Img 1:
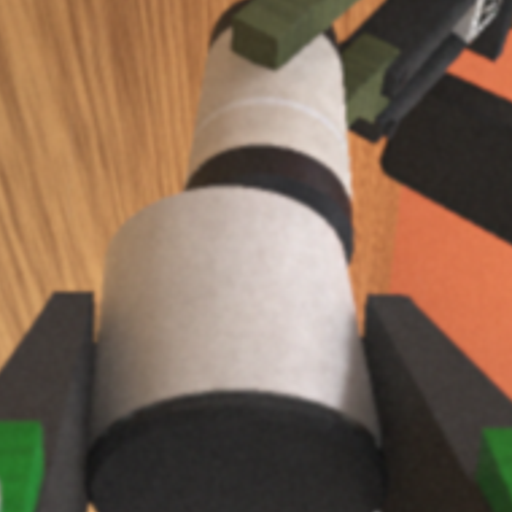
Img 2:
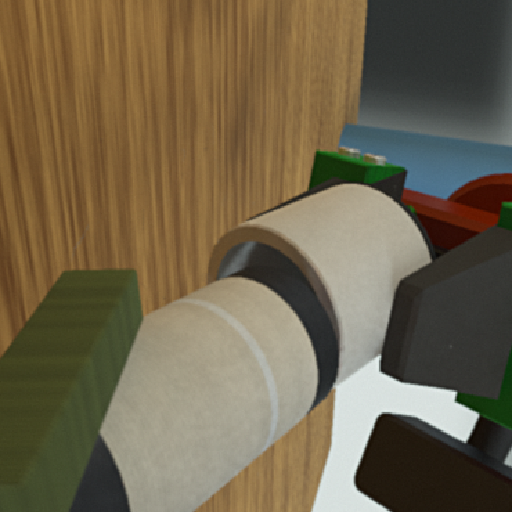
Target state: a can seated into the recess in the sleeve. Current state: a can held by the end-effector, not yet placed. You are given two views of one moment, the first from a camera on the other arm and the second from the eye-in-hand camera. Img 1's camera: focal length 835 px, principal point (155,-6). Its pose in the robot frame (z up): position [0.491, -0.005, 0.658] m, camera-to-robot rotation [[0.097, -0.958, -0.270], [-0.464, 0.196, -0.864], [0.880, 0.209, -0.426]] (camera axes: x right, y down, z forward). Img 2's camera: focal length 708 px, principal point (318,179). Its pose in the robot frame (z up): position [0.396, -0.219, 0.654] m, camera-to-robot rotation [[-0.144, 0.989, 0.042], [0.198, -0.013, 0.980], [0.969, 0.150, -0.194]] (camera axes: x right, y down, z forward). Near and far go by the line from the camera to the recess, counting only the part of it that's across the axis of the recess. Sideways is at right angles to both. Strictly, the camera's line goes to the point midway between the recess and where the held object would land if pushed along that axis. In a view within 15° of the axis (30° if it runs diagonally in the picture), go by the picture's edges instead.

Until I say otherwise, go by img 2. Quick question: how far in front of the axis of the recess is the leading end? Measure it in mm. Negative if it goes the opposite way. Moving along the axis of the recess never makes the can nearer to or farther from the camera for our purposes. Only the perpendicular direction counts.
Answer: 4
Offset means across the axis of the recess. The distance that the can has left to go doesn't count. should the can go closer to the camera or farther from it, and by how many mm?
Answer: farther from the camera, 4 mm
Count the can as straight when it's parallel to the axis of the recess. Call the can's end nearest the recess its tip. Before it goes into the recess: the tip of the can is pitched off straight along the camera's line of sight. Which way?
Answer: Away from the lens
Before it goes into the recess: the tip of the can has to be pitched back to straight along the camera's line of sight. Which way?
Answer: Toward the lens
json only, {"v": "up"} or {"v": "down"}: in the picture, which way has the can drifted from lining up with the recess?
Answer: {"v": "down"}
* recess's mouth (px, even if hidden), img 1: (223,269)
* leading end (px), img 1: (263,252)
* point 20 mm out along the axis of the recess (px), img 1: (217,164)
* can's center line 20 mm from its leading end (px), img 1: (268,159)
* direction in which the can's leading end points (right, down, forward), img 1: [-0.15, 0.48, -0.86]
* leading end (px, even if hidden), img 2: (280,334)
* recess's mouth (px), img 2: (268,315)
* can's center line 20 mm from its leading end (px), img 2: (198,387)
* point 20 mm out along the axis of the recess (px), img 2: (177,365)
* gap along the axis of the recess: 3 mm
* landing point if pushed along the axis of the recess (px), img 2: (293,327)
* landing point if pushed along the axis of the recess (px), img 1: (265,270)
